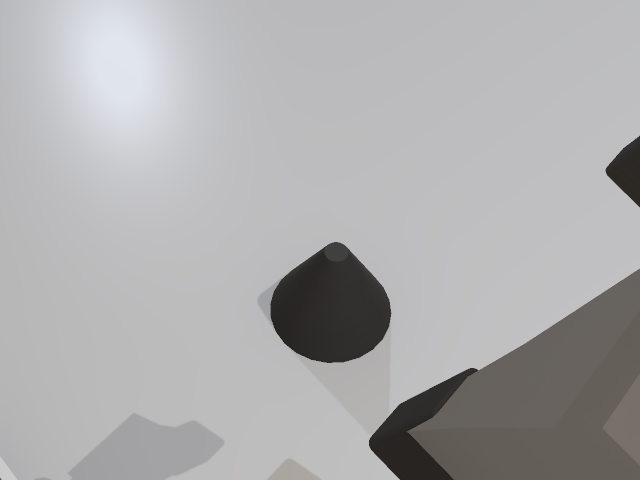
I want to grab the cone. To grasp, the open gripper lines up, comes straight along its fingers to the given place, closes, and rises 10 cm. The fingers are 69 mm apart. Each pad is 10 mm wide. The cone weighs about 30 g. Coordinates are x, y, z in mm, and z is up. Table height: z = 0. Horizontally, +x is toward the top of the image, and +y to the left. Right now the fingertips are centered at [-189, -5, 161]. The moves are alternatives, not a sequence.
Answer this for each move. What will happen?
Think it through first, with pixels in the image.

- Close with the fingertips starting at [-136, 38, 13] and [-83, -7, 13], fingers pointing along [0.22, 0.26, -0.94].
Open fingertips: [298, 388] and [408, 275]
Their height above the table: 13 mm
Way in: clear.
The fingers overlap it by 5 mm from their tips.
They meet a corner or a slope.
That's too steep for friction to hold.
Answer: It slips out as the fingers close.

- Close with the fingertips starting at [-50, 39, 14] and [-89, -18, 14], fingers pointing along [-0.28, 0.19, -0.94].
Open fingertips: [298, 207] and [435, 285]
Their height above the table: 14 mm
Way in: clear.
Between the pads: nothing. They close 6 mm short of it.
Answer: The fingers miss it, and close on air.
